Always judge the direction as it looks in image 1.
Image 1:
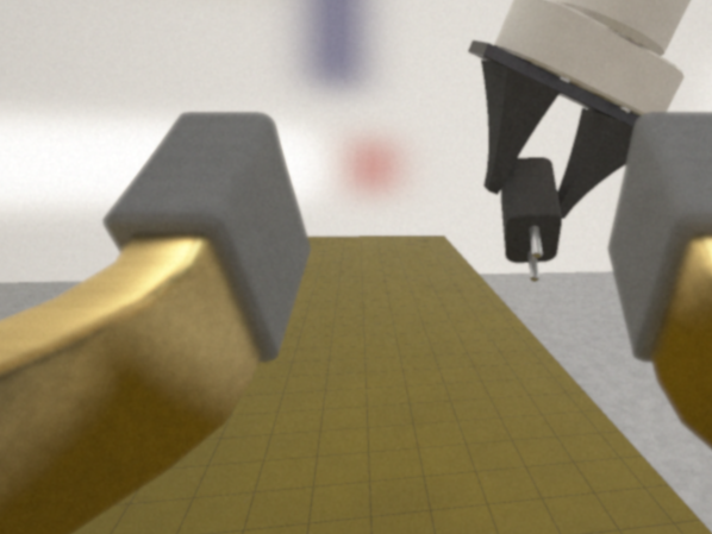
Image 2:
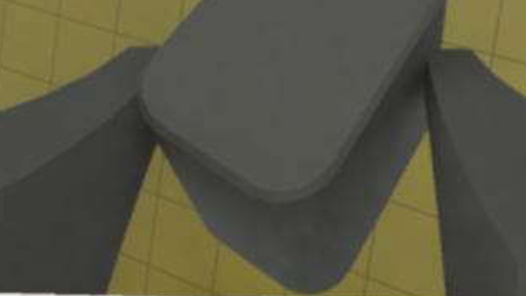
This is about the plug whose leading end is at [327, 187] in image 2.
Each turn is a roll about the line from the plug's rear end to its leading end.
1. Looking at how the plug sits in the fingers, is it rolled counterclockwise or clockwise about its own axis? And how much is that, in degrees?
counterclockwise, 30.5 degrees
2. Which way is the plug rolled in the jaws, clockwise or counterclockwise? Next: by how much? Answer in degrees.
counterclockwise, 30.5 degrees
